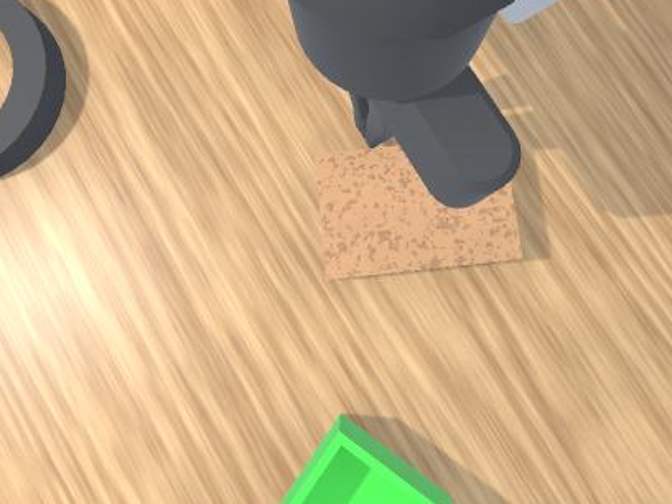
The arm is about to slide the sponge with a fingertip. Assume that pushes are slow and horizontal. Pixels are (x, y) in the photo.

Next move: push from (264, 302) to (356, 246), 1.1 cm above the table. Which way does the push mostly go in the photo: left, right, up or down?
right

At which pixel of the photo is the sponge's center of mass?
(414, 208)

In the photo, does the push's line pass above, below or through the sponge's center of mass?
Through it

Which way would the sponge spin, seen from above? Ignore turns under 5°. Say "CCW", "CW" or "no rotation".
no rotation
